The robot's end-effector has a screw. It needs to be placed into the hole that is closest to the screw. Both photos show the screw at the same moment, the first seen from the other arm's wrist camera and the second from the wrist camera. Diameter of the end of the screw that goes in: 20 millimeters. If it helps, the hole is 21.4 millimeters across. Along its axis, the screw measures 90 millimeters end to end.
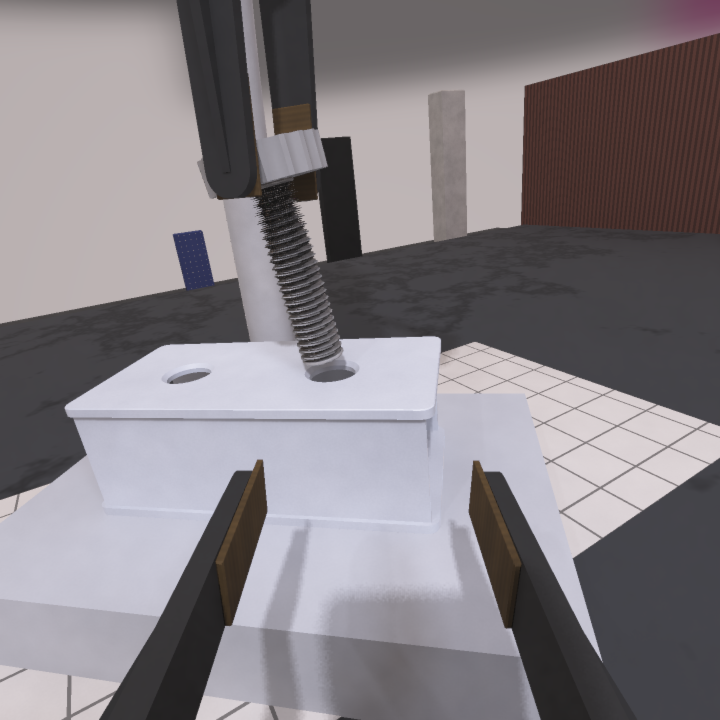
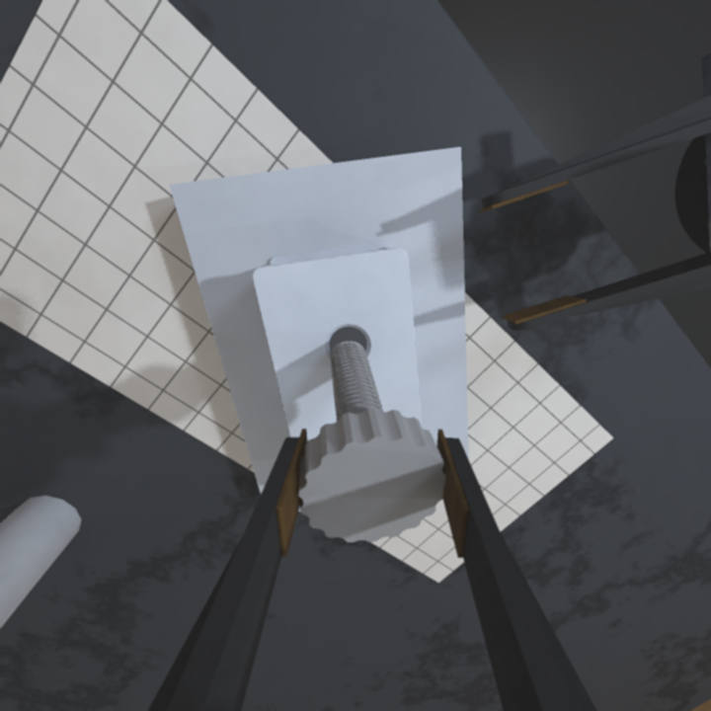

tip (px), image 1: (323, 356)
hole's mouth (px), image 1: (332, 370)
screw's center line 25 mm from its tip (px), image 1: (307, 305)
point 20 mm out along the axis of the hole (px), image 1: (326, 329)
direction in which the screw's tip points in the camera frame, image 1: [0.25, 0.90, 0.37]
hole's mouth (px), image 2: (348, 346)
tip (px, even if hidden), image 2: (348, 356)
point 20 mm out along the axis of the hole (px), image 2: (349, 359)
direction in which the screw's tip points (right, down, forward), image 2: [-0.14, -0.48, 0.87]
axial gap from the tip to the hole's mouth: 0.0065 m
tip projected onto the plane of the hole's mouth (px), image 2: (347, 352)
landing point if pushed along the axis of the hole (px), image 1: (325, 369)
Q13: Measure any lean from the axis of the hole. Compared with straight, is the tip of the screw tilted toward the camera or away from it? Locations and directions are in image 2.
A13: The tip is tilted 8° toward the camera.
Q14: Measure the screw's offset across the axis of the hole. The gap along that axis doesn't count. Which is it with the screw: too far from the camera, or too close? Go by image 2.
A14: Too far from the camera, 3.6 mm.
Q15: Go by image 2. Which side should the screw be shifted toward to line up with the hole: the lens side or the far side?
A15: the lens side
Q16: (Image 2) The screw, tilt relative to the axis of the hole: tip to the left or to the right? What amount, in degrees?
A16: 2° left
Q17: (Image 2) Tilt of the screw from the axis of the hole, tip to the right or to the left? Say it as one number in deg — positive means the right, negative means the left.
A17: -2
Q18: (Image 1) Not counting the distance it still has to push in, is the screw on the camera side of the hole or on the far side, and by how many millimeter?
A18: On the far side, 1.9 mm.
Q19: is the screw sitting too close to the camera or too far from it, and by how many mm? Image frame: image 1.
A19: too far from the camera, 1.9 mm
